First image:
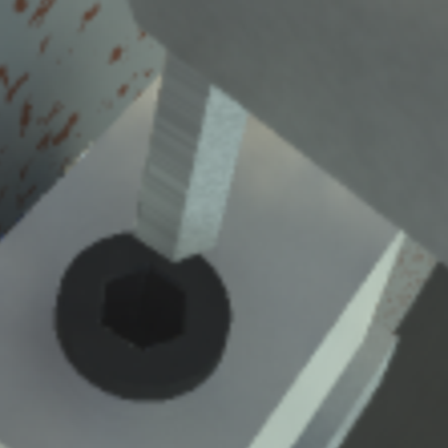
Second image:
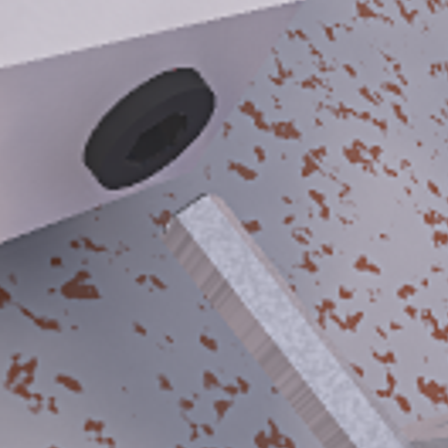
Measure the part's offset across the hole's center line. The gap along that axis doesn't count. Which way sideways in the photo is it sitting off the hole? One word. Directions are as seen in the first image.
right
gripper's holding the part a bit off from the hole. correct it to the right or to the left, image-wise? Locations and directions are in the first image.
to the left
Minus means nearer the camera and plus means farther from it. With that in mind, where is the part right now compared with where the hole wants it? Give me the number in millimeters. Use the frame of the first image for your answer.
+2.6 mm
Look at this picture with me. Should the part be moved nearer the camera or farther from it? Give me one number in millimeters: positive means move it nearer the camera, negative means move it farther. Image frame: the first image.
+2.6 mm
